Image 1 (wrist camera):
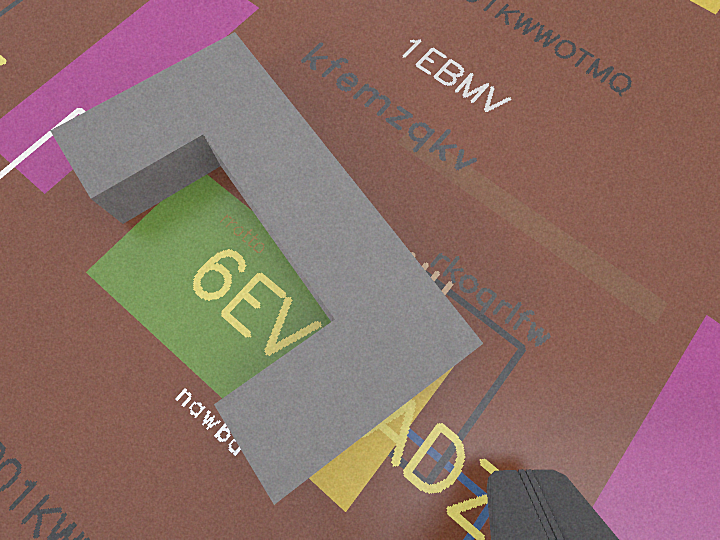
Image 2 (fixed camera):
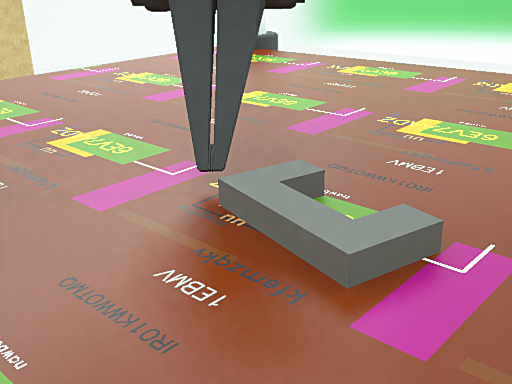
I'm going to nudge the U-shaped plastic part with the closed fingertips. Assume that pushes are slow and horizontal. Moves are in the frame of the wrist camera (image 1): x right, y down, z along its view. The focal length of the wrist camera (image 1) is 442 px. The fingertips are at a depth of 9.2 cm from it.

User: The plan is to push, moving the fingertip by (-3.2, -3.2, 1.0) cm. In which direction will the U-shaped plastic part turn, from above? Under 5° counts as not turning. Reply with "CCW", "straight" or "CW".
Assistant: straight

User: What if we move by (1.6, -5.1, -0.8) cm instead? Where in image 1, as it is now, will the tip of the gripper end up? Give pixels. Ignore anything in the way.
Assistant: (622, 227)
